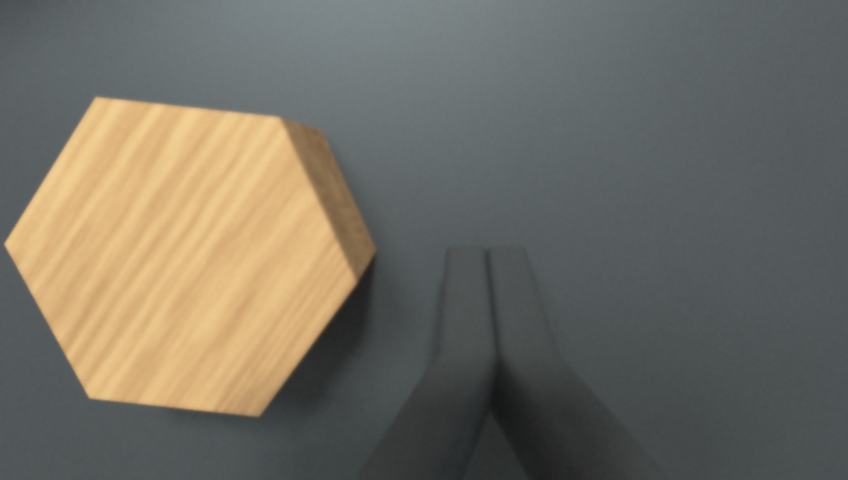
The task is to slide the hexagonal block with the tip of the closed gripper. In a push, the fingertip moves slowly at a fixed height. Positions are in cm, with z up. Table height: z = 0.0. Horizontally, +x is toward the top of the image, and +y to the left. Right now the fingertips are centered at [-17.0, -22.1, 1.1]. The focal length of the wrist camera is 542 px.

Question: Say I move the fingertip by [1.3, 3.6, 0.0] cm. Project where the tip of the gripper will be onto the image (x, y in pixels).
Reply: [291, 212]

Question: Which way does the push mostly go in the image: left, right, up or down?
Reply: left

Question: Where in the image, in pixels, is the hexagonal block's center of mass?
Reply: [219, 247]

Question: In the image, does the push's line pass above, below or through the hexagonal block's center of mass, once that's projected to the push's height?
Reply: Above it

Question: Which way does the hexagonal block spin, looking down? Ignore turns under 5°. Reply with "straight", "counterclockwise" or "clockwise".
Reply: counterclockwise
